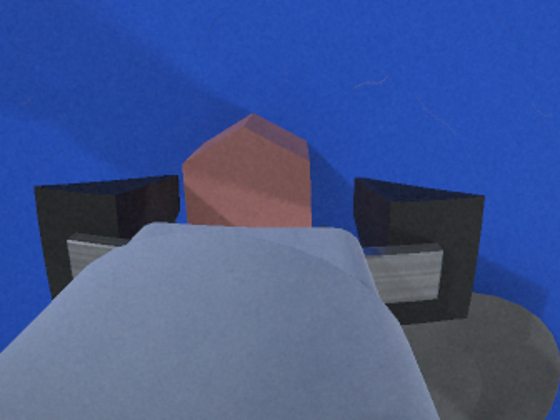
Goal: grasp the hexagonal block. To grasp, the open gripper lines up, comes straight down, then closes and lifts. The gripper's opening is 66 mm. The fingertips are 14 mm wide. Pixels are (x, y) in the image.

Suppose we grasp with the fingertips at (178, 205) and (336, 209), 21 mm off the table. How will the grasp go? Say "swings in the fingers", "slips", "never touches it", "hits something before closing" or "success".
success
